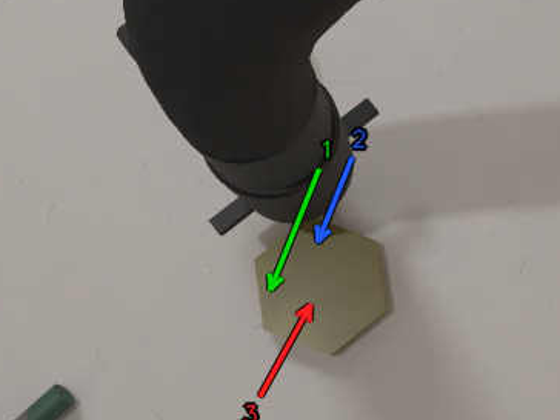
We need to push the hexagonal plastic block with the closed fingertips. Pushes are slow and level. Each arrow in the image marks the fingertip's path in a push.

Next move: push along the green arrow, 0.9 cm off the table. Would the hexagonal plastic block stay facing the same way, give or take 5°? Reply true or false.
false
